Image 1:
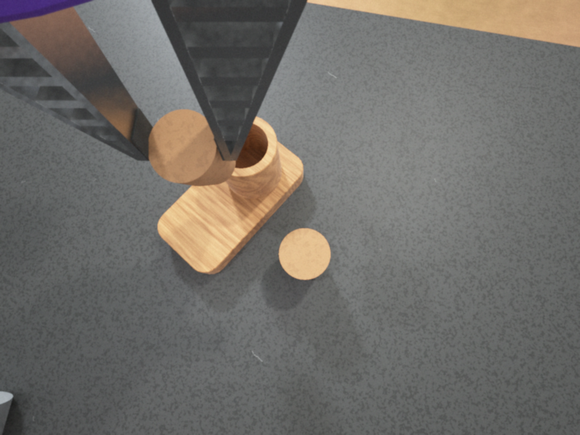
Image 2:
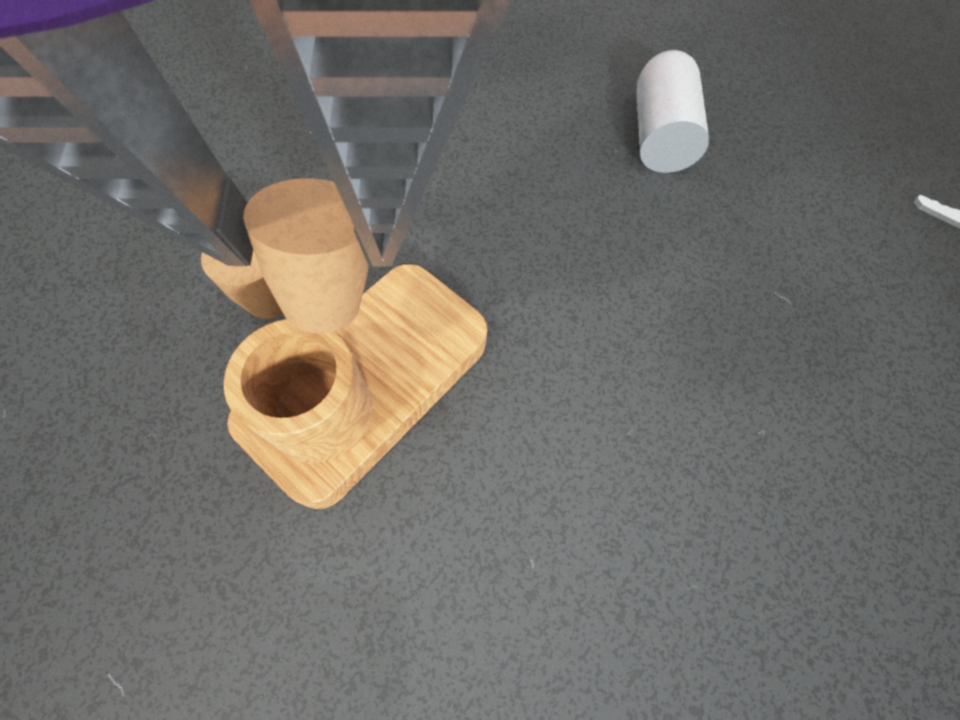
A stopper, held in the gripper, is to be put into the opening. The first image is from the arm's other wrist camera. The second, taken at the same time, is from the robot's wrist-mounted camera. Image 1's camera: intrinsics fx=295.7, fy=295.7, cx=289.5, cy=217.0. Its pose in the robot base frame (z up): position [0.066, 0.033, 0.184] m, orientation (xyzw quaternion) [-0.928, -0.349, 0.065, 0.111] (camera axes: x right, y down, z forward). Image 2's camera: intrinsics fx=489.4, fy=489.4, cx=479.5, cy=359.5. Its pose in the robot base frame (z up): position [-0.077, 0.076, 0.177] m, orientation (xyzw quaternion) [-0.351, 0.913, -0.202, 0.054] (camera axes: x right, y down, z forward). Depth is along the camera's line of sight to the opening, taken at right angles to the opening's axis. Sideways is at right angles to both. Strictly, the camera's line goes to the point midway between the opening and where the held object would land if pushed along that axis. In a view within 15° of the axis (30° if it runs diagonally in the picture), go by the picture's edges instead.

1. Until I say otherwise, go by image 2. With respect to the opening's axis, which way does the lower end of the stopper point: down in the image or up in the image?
Down

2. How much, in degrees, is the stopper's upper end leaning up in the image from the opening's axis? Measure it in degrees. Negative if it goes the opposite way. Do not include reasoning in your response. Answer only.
13
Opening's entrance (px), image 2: (289, 373)
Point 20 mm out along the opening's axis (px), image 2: (263, 341)
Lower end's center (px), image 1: (214, 163)
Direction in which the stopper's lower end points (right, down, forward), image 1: [0.16, 0.03, 0.99]
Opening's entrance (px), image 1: (242, 144)

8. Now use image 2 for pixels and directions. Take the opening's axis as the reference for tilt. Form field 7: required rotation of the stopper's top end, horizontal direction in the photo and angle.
Left, 7°

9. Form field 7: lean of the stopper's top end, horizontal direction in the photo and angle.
Right, 7°
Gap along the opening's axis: 11.7 mm
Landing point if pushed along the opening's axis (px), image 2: (331, 325)
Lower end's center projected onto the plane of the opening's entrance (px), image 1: (221, 173)

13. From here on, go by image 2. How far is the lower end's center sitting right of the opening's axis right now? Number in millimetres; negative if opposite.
10.0

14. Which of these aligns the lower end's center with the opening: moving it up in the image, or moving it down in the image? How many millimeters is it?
Down, 15.4 mm
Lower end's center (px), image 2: (321, 305)
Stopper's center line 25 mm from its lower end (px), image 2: (311, 231)

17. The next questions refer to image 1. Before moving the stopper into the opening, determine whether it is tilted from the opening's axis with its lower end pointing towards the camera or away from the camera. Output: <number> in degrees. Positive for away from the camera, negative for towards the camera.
8

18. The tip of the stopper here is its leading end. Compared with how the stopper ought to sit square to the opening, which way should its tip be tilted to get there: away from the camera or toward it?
Toward it

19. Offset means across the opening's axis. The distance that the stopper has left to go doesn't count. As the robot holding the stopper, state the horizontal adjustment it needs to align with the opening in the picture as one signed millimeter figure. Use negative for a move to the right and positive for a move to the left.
-16.0 mm

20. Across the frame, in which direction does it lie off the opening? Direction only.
left
